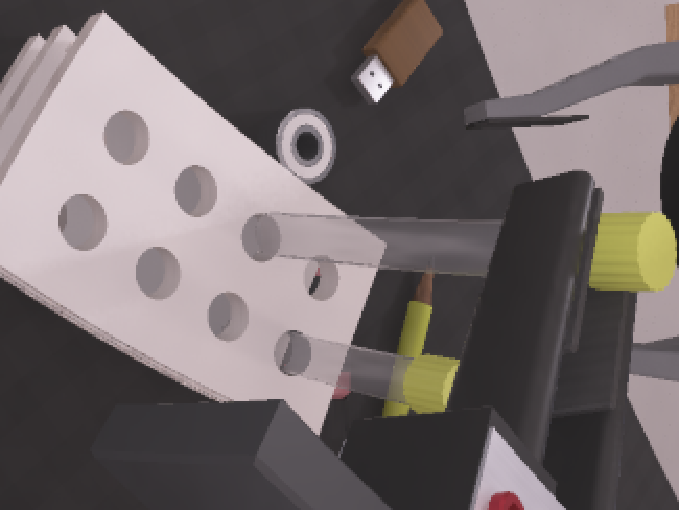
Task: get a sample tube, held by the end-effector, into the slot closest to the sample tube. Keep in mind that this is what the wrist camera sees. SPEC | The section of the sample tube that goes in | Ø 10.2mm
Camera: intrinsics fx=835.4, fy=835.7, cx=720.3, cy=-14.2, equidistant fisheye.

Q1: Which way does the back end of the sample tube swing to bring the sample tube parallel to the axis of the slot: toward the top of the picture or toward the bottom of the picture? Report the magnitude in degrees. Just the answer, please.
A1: 0.4 degrees down

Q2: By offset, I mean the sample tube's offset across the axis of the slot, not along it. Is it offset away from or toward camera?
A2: Away

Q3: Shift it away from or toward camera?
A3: Toward

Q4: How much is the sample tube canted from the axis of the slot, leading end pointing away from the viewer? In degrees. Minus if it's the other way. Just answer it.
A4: -0.4
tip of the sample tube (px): (270,233)
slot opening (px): (261,237)
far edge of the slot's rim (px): (280,240)
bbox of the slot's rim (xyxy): [241, 213, 280, 262]
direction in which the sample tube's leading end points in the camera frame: [-0.91, 0.15, 0.40]
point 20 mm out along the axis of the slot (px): (311,243)
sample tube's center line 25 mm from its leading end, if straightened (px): (335,240)
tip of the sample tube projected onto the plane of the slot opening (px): (265,233)
